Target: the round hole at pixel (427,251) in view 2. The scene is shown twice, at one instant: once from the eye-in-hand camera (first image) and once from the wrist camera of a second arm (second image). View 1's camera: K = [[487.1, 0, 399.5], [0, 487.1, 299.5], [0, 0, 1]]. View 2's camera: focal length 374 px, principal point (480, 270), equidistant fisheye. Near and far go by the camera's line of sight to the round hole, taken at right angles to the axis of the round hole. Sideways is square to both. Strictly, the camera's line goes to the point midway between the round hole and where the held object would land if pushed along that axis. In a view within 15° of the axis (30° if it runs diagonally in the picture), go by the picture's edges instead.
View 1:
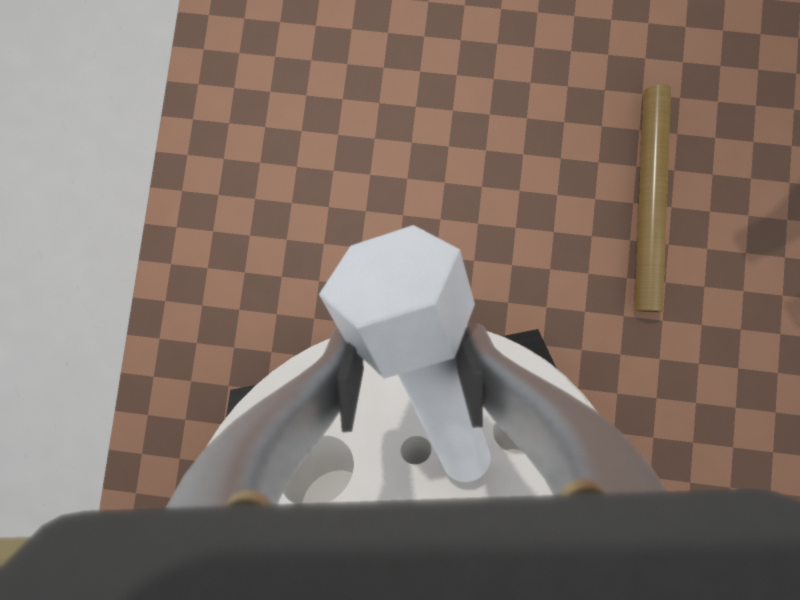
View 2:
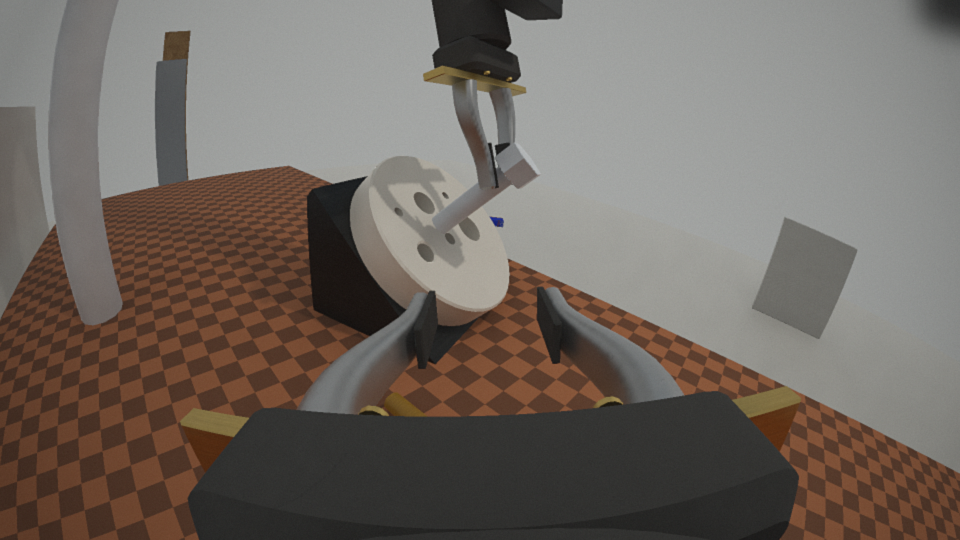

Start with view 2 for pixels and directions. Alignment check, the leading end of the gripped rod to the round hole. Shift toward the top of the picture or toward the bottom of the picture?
Down

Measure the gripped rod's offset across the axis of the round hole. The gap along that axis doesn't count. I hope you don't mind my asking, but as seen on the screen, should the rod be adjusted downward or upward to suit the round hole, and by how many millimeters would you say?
Downward, 10.1 mm

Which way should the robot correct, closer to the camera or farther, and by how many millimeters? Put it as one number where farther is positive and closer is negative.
-23.1 mm

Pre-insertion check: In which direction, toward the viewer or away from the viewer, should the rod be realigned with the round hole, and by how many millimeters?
Toward the viewer, 23.1 mm

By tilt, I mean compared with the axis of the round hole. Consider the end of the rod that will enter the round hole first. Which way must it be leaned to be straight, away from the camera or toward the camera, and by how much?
Away from the camera, 8°
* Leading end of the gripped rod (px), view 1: (466, 458)
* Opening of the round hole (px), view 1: (515, 430)
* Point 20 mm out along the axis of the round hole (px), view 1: (516, 400)
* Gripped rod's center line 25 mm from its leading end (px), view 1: (450, 421)
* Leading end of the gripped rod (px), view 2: (439, 225)
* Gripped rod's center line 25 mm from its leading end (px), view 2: (462, 207)
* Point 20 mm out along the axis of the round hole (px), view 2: (443, 238)
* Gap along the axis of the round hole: 9.8 mm
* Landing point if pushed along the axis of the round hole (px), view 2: (431, 231)
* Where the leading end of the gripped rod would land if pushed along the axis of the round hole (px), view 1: (467, 471)
